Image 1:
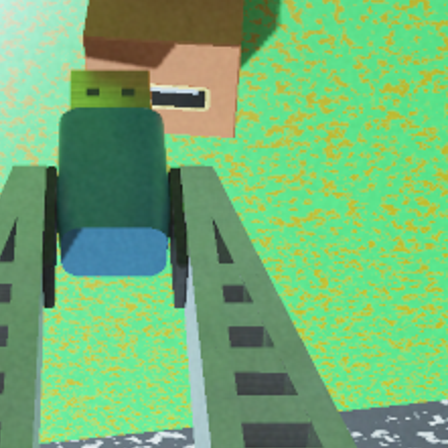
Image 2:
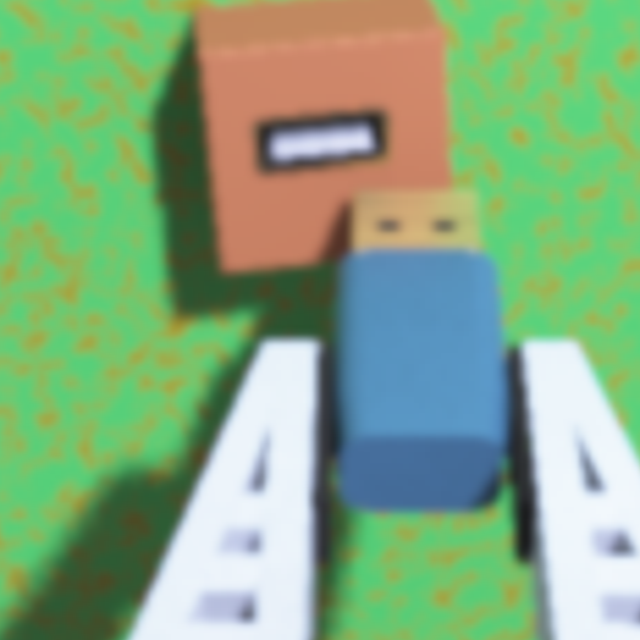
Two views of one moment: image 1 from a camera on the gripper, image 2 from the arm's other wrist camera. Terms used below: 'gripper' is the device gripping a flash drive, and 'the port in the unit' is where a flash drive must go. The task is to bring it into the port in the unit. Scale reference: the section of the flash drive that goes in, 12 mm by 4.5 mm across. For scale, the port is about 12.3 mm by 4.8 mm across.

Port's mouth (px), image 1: (166, 97)
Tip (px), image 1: (109, 80)
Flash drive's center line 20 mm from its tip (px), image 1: (112, 169)
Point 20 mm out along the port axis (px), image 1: (155, 204)
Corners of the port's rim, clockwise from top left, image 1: (127, 85), (205, 90), (204, 108), (128, 103)
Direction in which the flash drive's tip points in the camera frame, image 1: [0.01, -0.61, 0.80]
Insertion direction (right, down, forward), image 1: [0.13, -0.77, 0.63]
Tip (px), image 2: (415, 207)
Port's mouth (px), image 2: (322, 141)
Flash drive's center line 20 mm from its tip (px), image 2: (418, 345)
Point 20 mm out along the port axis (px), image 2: (343, 228)
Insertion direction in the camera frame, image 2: [-0.11, -0.40, 0.91]
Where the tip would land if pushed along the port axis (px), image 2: (411, 195)
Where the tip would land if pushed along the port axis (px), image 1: (111, 66)

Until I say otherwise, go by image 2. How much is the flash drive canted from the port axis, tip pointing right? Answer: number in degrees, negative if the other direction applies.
10

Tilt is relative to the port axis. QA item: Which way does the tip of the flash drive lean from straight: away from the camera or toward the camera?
The tip leans 11° toward the camera.

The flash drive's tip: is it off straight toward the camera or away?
Toward, by 11°.

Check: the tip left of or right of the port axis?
Right

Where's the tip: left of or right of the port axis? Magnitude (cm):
0.69 cm right

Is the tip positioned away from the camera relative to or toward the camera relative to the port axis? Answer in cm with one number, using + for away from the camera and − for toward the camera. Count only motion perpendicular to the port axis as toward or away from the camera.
0.83

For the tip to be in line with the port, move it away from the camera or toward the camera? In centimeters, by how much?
0.83 cm toward

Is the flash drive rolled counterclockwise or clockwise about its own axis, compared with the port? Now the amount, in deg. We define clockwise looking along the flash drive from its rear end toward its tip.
2° clockwise
